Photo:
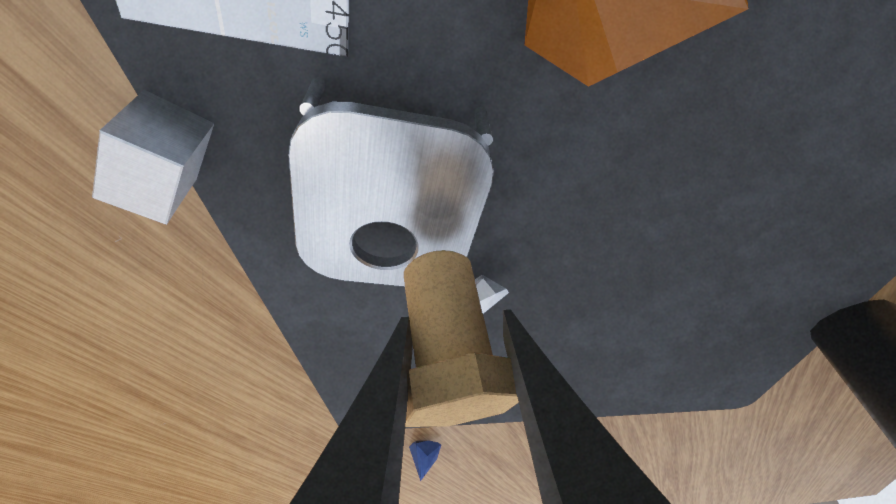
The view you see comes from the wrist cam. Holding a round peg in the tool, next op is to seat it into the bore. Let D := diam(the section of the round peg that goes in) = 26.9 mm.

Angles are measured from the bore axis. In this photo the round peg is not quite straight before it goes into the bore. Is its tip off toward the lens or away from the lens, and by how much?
Toward the lens, 11°

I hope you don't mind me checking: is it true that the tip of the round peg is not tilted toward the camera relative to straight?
No

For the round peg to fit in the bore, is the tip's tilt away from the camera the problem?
No

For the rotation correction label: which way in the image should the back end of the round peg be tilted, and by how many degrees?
Left, 9°

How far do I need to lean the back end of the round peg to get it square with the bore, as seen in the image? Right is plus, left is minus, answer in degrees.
-9°

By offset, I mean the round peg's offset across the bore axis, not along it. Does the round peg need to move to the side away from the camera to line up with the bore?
Yes

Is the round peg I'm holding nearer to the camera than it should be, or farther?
It's nearer than it should be.

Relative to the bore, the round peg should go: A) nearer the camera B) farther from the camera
B

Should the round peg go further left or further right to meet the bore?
left

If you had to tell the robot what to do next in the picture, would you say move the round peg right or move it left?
I'd say move it left.

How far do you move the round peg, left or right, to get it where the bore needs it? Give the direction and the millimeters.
21.6 mm left
